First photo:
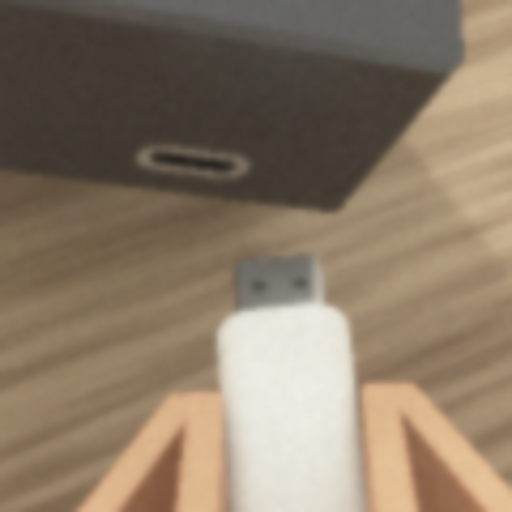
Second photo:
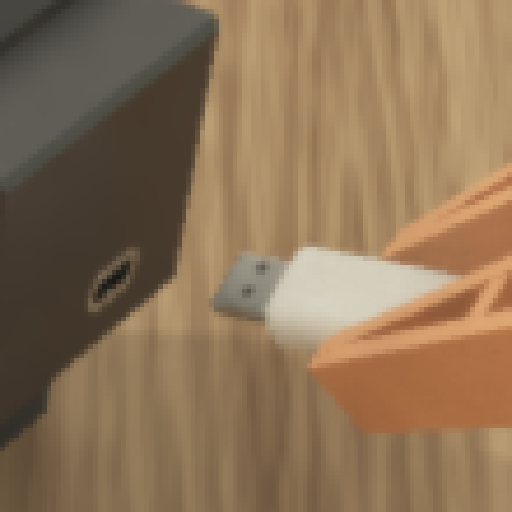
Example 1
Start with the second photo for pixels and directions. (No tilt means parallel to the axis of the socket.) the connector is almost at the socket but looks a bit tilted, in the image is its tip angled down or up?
its tip is angled down.
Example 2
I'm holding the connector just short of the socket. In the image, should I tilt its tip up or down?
Up
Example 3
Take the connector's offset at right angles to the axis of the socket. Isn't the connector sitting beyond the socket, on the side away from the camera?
Yes
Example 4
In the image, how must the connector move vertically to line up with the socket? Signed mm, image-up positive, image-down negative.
-4.2 mm
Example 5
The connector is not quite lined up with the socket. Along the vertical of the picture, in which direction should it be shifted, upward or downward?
Downward
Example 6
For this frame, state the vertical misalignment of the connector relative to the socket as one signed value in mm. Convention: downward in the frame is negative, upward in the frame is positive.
+4.2 mm
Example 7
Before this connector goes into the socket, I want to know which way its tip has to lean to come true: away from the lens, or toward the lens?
Toward the lens
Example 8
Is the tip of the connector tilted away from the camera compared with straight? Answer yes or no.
yes
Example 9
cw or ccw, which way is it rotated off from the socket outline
ccw
